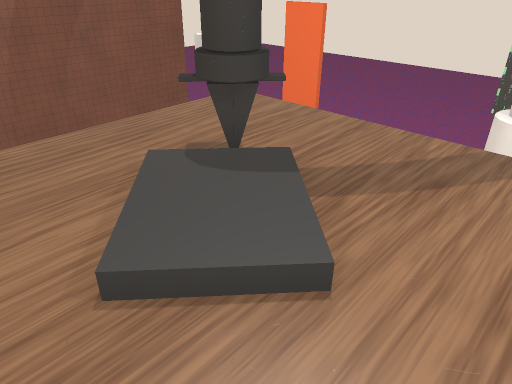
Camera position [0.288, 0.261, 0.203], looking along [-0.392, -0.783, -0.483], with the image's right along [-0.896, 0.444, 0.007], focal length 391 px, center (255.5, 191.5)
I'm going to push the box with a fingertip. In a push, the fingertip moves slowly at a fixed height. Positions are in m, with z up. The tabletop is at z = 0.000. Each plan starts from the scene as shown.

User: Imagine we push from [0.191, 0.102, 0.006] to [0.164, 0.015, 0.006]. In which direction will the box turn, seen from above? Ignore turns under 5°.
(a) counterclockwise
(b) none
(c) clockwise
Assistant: a

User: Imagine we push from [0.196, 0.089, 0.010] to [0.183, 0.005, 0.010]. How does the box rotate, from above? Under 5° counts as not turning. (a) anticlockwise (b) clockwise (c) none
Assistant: c
